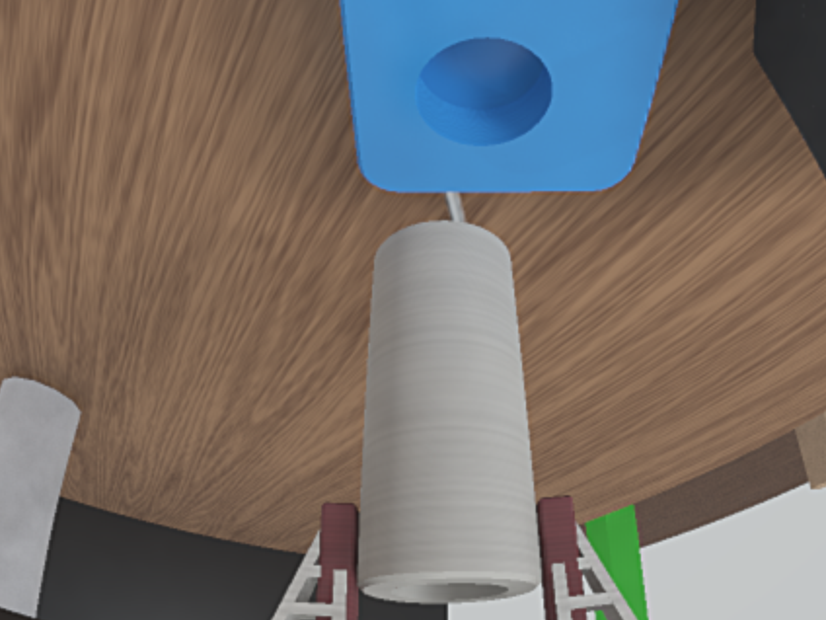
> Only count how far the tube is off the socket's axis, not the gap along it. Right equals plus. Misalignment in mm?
-12 mm
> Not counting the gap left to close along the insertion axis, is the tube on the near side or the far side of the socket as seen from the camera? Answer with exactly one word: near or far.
far
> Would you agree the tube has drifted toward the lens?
No
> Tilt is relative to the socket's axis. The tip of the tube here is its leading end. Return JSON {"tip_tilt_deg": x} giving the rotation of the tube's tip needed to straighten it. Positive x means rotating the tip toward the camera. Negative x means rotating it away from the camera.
{"tip_tilt_deg": 2}
